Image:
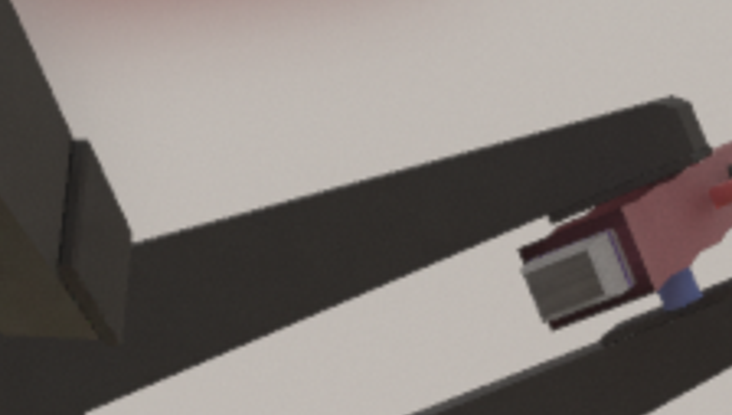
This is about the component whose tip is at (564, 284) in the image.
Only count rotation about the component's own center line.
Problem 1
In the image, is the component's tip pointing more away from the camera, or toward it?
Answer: toward
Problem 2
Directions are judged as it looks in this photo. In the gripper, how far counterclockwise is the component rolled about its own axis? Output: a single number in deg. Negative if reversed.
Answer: -1
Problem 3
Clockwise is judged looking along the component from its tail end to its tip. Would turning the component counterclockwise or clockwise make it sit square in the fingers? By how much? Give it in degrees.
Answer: 1° clockwise
